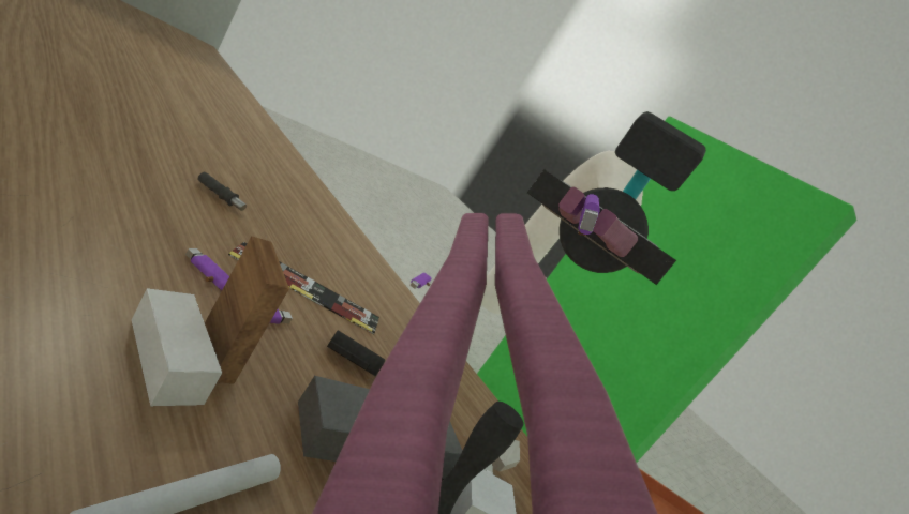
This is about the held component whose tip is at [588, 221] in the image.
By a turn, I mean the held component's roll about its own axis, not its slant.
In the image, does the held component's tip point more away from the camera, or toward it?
Toward
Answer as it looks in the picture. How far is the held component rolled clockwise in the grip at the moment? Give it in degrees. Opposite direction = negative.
-17.8
